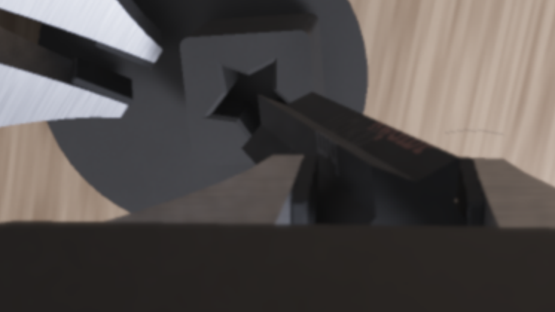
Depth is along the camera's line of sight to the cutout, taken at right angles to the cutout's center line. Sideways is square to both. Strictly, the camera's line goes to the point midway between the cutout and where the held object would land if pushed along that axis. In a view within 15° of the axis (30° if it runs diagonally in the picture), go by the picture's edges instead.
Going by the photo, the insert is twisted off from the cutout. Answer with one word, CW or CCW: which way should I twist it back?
CCW
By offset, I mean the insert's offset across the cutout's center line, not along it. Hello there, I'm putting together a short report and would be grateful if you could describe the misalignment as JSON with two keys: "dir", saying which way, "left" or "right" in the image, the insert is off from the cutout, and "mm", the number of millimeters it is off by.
{"dir": "right", "mm": 11.4}
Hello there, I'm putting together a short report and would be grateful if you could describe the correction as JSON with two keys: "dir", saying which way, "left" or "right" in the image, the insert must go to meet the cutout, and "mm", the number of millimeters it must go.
{"dir": "left", "mm": 11.4}
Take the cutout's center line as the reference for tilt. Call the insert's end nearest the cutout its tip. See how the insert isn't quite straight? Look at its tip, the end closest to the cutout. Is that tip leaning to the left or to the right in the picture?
Left
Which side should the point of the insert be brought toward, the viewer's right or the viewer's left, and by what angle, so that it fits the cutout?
The viewer's right, 13°
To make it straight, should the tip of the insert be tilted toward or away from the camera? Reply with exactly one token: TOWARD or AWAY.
TOWARD
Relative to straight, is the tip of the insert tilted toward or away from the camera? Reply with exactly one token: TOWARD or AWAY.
AWAY
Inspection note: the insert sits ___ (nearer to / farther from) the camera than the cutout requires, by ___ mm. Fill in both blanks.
Nearer to, 6.9 mm
